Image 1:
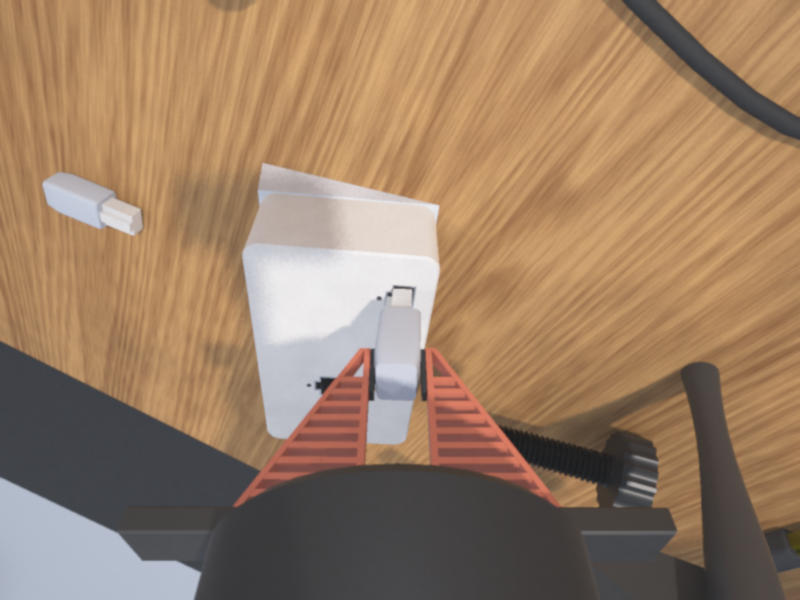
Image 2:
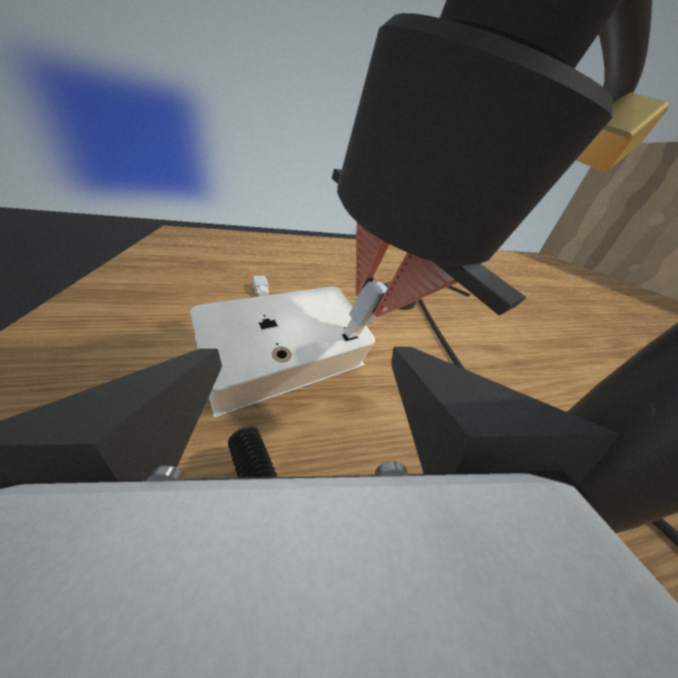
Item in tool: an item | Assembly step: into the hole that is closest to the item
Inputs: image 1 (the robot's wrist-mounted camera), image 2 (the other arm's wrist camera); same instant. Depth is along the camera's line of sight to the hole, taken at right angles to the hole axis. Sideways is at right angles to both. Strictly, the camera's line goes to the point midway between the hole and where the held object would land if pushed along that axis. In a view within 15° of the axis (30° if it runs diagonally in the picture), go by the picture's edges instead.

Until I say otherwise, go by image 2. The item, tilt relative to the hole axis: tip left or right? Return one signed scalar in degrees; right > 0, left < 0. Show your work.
Tip at (351, 333)
30 mm back along its center line: (370, 302)
If it were straight, that would be at (366, 304)
The difference has a component of 2.8 px right
At about 1.51 px/mm, that's 2.8 / 1.51 = 1.9 mm
Its tail end leans asin(1.9 / 30) = 4° that way, so its tip points left
So: -4

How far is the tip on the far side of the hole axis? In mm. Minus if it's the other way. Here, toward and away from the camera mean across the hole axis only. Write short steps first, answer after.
Image 2: tip at (351, 333), hole at (350, 336)
Image 1: tip at (402, 302), hole at (402, 299)
Let g be the gap along the axis, d the offset away from image 2's camera, and s the offset to the right in image 2
s ≈ 0.3 mm
In image 2 it looks 2.1 mm out along the axis: 0.7 g + 0.72 d = 2.1
In image 1 it looks 1.1 mm out along the axis: 0.68 g - 0.61 d - 0.39 s = 1.1
Solving: g = 2.4 mm, d = 0.6 mm
So: 0.6

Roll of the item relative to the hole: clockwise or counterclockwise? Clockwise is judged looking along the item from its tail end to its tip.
counterclockwise

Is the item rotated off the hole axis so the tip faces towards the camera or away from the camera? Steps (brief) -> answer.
Tip at (351, 333)
30 mm back along its center line: (370, 302)
If it were straight, that would be at (366, 304)
The difference has a component of 4.9 px away from the camera
At about 0.92 px/mm, that's 4.9 / 0.92 = 5.3 mm
Its tail end leans asin(5.3 / 30) = 10° that way, so its tip points towards the camera
So: towards
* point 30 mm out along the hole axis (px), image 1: (403, 364)
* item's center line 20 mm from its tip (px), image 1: (399, 336)
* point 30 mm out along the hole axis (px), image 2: (364, 307)
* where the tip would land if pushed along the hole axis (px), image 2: (350, 335)
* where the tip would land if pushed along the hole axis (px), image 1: (402, 298)

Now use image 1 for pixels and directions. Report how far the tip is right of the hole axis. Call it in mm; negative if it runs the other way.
-0.1
